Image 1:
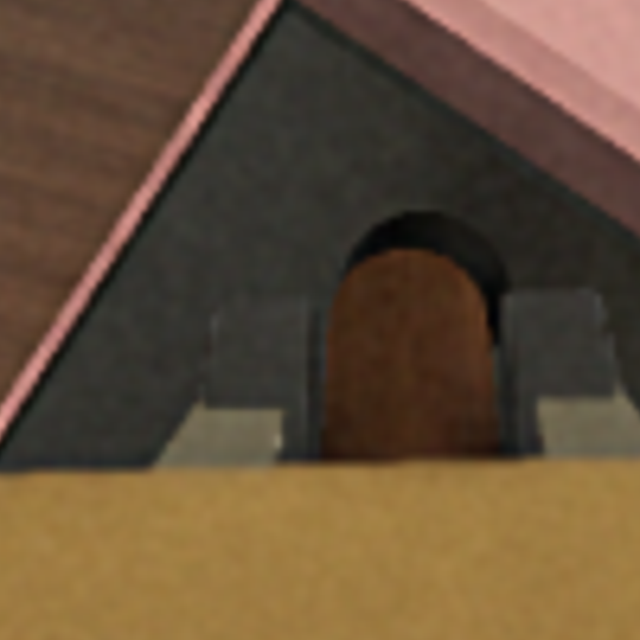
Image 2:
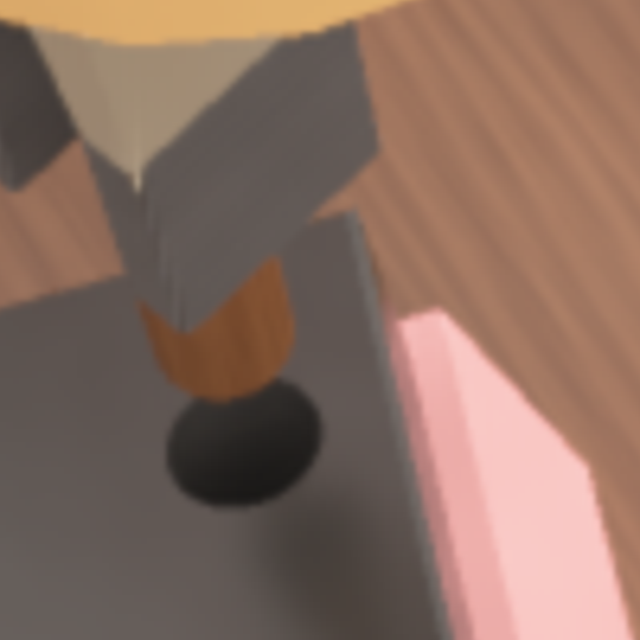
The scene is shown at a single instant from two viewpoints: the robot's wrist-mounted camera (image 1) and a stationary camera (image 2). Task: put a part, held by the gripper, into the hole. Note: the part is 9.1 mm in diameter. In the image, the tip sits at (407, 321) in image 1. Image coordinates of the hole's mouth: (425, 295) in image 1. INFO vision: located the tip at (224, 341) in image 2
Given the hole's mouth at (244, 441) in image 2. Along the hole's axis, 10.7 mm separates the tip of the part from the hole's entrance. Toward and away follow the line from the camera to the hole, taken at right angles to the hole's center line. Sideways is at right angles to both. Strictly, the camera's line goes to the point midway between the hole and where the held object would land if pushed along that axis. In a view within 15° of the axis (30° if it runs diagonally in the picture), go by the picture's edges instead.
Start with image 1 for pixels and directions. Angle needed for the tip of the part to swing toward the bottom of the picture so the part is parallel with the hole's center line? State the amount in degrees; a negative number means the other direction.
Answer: 2

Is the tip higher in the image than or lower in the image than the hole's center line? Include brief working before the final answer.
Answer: Tip at (407, 321), hole at (425, 295)
Gap along the axis ≈ 10.7 mm
Pushed straight in, it lands at (439, 278)
Its miss has a component of 18.1 px toward the top of the picture
Scale that way ≈ 15.78 px/mm
Offset = 18.1 / 15.78 = 1.1 mm
Answer: higher
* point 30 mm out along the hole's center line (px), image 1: (321, 434)
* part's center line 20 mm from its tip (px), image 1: (410, 430)
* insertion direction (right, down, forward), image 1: [0.21, -0.25, 0.94]
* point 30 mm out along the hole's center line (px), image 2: (121, 155)
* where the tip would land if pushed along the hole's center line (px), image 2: (265, 437)

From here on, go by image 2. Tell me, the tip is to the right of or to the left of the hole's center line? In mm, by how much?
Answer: right, 1.4 mm

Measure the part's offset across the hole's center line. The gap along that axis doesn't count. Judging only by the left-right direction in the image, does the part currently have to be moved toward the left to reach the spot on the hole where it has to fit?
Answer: Yes
